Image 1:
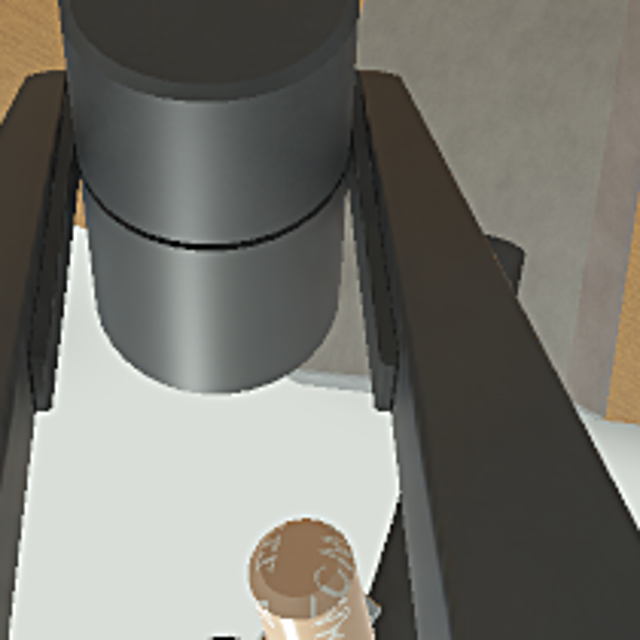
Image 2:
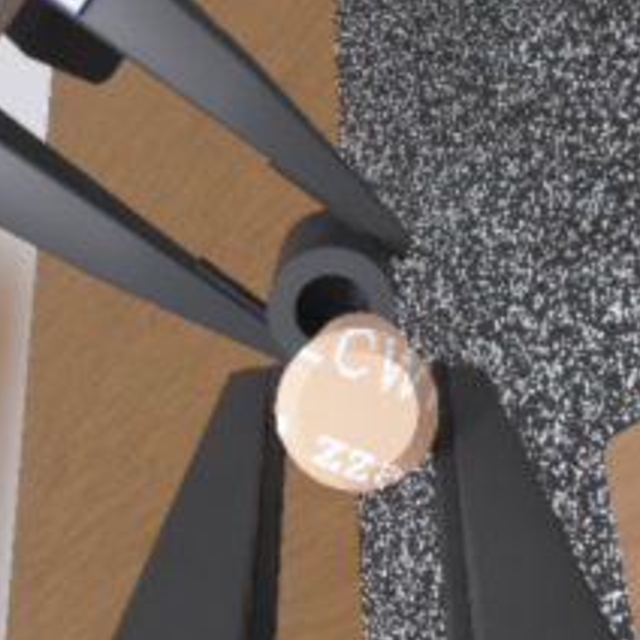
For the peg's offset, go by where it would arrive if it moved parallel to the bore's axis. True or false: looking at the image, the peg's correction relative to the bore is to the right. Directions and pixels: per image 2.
False
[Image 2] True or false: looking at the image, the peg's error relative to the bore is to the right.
True
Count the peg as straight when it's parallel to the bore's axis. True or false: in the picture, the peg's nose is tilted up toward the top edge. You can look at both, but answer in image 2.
False
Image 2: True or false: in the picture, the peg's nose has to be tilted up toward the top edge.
True
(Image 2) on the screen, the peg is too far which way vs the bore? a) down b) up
b
